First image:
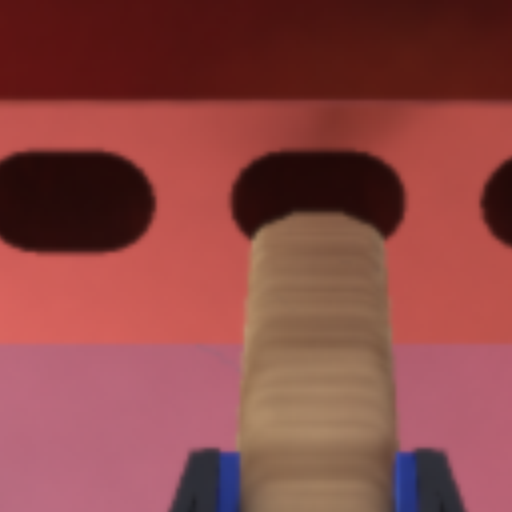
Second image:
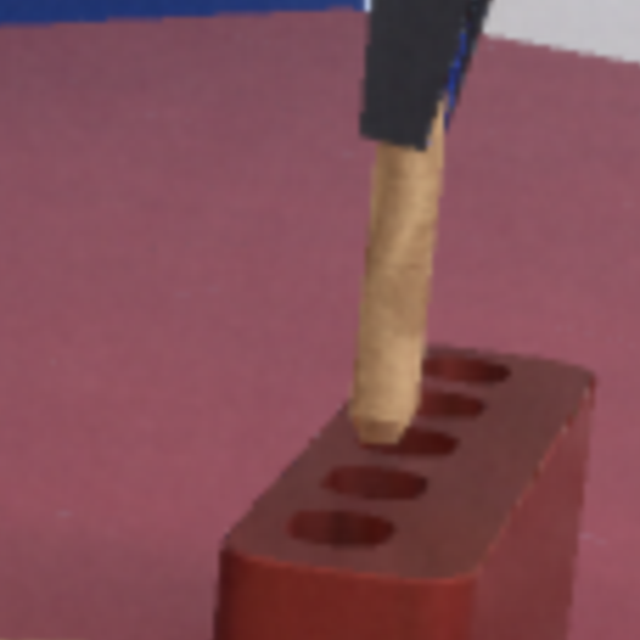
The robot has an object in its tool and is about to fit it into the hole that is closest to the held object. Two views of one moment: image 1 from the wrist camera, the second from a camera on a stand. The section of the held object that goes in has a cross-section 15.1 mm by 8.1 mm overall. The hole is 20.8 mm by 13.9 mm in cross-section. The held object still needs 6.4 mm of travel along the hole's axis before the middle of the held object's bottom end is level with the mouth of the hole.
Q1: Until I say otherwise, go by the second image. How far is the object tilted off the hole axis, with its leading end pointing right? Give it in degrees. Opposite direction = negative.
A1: 0.0

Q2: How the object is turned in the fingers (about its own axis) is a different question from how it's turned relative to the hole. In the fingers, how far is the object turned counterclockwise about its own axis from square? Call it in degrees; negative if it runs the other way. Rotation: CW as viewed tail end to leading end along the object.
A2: 0.0

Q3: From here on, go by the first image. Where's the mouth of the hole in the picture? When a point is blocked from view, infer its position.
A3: [318, 202]

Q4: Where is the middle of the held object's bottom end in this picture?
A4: [318, 232]

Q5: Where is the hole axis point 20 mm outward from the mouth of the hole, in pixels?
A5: [318, 304]

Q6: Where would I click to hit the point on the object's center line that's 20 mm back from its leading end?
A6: [317, 342]

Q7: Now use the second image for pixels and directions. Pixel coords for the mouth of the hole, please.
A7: [375, 482]

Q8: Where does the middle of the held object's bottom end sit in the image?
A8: [380, 437]

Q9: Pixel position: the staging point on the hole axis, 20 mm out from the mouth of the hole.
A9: [390, 340]

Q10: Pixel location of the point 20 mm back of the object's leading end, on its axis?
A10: [395, 293]

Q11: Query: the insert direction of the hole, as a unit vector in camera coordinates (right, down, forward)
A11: [-0.12, 0.97, 0.21]

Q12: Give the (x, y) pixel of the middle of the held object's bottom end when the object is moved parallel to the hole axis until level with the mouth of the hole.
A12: [375, 482]

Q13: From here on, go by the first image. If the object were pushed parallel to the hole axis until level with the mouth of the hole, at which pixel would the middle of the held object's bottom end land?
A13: [318, 202]
